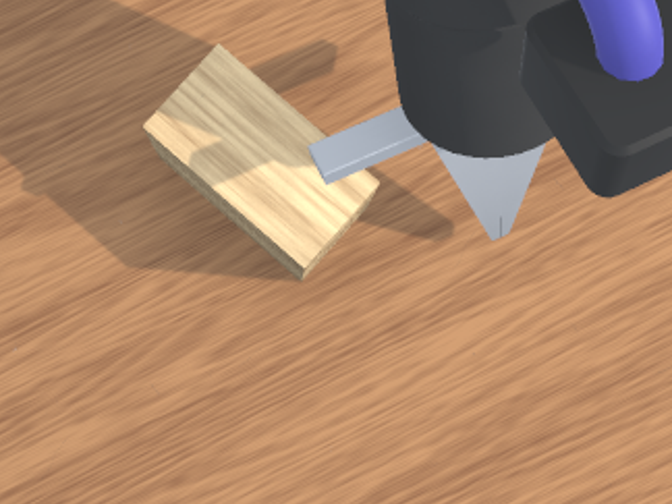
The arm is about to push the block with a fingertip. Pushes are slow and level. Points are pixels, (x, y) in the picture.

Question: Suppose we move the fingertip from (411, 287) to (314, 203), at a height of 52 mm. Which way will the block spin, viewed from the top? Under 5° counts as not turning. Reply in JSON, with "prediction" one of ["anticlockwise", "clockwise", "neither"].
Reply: {"prediction": "neither"}
